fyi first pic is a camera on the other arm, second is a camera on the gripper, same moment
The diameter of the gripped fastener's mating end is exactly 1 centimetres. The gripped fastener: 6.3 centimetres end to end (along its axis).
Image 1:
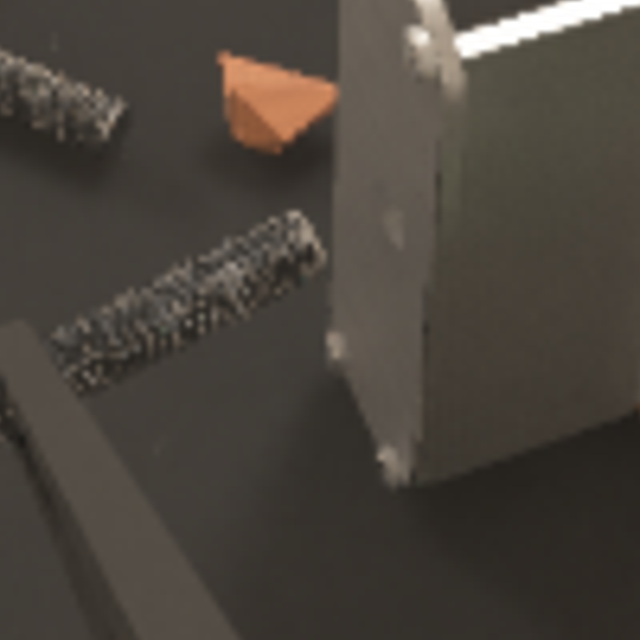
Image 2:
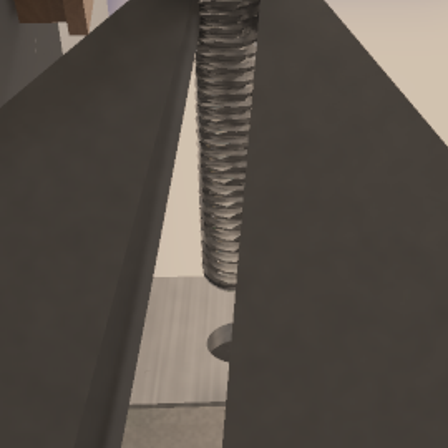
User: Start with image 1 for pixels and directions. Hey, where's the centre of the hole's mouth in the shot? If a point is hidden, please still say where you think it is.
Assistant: (388, 208)
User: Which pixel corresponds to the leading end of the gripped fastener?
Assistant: (307, 241)
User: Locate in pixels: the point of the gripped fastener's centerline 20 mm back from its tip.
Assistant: (175, 310)
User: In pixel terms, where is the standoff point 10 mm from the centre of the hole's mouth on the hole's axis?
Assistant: (317, 231)
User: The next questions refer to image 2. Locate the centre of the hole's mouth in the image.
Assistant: (243, 341)
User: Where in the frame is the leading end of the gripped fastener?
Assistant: (237, 270)
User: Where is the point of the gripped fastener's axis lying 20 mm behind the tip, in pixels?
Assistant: (235, 148)
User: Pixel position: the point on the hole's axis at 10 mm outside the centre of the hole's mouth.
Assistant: (242, 278)
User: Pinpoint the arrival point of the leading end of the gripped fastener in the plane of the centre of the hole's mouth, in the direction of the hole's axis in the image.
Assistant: (239, 344)
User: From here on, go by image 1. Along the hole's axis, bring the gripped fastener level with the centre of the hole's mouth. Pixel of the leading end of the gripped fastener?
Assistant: (389, 215)
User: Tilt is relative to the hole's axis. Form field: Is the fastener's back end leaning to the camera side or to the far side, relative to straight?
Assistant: The back end leans 6° to the camera side.
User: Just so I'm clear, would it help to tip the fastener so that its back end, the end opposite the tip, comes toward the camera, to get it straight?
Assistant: No
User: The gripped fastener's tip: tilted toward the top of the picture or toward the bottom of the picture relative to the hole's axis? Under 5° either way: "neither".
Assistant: up
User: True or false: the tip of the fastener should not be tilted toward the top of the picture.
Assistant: True
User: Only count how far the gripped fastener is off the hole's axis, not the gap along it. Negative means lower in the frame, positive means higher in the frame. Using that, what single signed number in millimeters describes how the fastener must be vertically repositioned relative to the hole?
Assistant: +1 mm
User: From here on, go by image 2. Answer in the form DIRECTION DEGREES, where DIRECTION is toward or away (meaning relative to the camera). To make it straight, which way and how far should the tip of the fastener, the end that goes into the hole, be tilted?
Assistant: toward 11
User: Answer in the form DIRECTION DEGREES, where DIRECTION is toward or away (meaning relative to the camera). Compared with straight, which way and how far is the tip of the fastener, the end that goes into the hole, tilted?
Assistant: away 11
